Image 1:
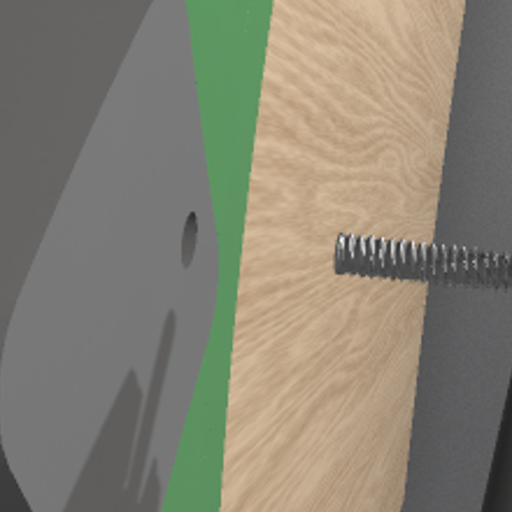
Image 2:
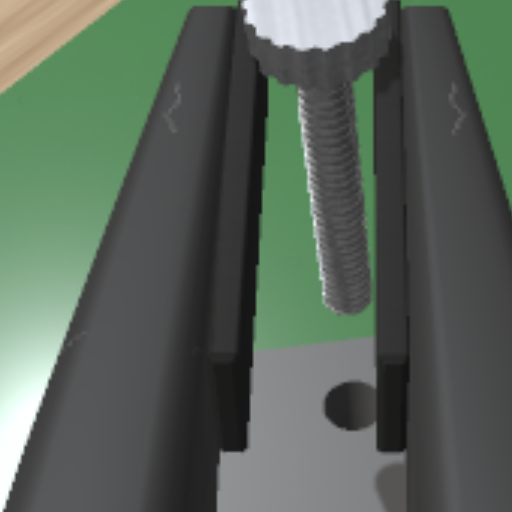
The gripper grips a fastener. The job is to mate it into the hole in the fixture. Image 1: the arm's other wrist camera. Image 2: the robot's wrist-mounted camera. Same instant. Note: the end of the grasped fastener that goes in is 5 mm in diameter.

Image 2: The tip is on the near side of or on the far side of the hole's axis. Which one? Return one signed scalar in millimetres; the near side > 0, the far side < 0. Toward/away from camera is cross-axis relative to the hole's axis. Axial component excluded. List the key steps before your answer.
Image 2: tip at (348, 297), hole at (353, 405)
Image 1: tip at (337, 253), hole at (189, 240)
Let g be the gap along the axis, d the offset away from image 2's camera, and s the offset to the right in image 2
s ≈ 0.1 mm
In image 2 it looks 10.8 mm out along the axis: 0.57 g + 0.82 d = 10.8
In image 1 it looks 16.8 mm out along the axis: 0.97 g + 0.18 d + 0.19 s = 16.8
Solving: g = 17.1 mm, d = 1.3 mm
So: -1.3
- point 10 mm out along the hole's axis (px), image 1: (274, 251)
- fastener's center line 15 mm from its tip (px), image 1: (469, 268)
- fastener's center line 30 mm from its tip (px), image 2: (324, 80)
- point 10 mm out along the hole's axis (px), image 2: (350, 350)
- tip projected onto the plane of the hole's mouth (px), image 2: (353, 396)
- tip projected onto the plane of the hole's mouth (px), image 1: (192, 233)

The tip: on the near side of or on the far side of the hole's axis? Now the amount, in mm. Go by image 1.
far side, 0.9 mm

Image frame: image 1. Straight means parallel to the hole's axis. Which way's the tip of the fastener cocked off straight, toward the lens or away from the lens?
Away

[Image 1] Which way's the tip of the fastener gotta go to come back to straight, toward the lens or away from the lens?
Toward
